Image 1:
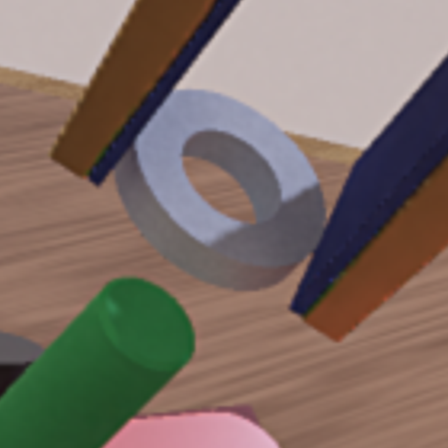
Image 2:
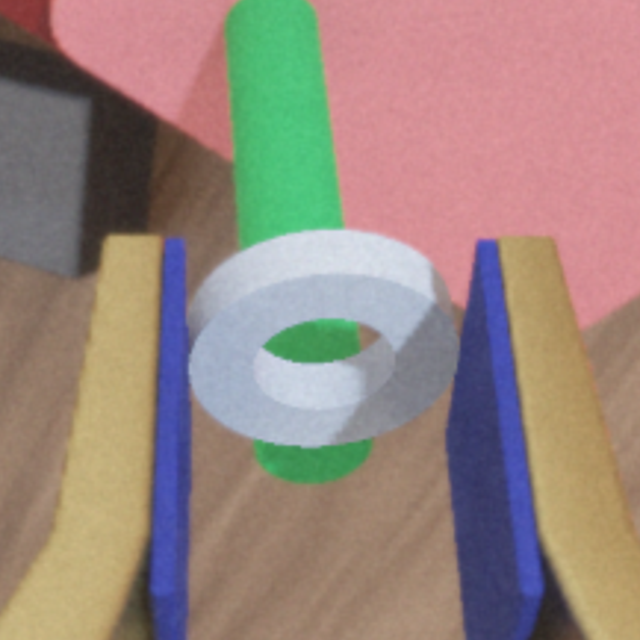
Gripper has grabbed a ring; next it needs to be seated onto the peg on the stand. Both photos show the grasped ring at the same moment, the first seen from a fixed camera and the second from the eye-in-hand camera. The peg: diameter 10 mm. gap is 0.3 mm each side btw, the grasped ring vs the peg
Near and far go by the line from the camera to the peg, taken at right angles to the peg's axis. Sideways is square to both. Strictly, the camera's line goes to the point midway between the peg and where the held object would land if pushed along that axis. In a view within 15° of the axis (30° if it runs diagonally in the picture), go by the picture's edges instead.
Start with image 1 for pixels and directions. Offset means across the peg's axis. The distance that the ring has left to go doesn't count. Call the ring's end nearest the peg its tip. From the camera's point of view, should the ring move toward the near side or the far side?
Toward the near side.
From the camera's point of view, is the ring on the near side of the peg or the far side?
The far side.
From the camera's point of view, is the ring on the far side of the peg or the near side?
The far side
